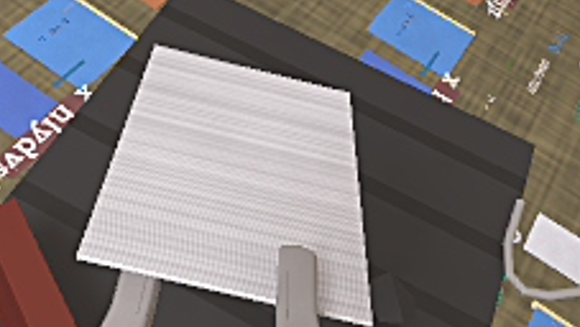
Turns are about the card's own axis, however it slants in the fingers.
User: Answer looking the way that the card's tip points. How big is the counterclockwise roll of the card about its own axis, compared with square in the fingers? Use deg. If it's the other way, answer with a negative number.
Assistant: -13
